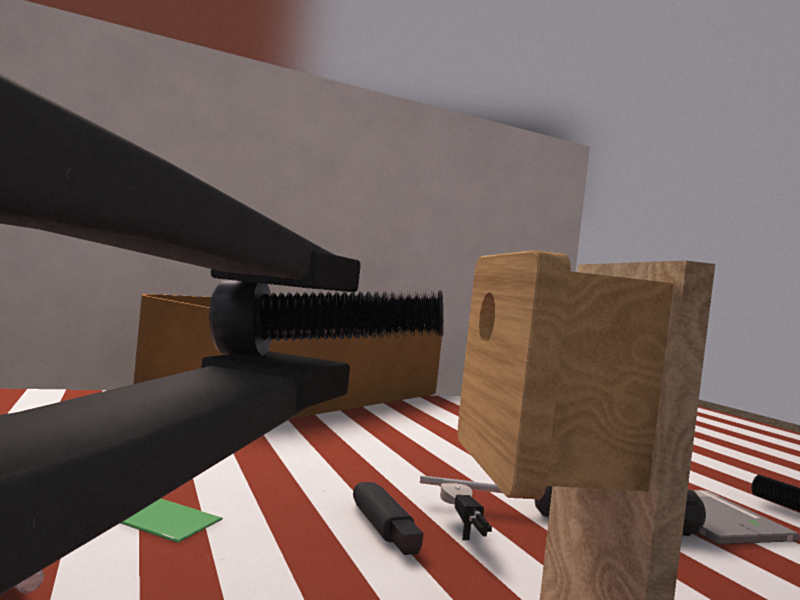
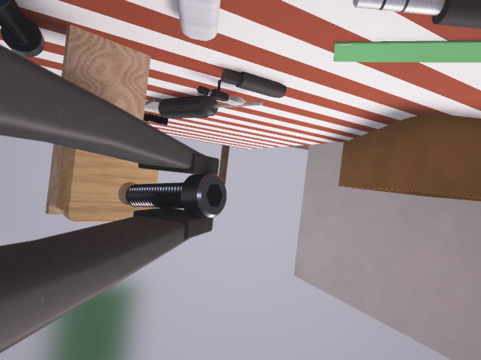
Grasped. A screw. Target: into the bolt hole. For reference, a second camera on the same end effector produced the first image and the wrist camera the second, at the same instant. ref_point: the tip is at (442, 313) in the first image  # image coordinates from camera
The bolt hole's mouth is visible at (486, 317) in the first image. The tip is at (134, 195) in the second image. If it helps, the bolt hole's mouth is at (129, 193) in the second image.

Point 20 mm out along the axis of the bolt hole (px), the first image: (407, 309)
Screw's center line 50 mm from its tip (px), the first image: (236, 317)
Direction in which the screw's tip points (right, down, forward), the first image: [1.00, -0.02, -0.03]
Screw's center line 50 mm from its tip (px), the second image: (207, 195)
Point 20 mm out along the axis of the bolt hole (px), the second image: (147, 197)
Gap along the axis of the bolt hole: 11.8 mm
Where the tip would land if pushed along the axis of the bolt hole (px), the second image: (125, 193)
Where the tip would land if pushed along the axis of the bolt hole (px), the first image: (489, 318)
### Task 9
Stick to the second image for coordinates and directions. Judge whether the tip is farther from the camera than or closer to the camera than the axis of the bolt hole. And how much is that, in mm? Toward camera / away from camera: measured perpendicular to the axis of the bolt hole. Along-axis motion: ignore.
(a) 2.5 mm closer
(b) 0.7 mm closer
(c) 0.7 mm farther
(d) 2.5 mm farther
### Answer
a
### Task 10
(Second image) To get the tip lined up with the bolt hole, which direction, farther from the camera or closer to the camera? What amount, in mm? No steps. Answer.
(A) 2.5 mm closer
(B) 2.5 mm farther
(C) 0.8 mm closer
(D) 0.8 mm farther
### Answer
B
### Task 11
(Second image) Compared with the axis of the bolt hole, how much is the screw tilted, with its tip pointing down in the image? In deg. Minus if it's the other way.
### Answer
9
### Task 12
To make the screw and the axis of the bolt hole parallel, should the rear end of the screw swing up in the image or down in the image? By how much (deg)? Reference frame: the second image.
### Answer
Down, 9 degrees
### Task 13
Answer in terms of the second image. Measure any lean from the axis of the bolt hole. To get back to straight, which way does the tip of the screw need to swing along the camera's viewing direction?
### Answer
Away from the camera
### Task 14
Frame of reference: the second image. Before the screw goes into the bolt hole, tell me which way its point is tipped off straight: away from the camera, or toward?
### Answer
Toward
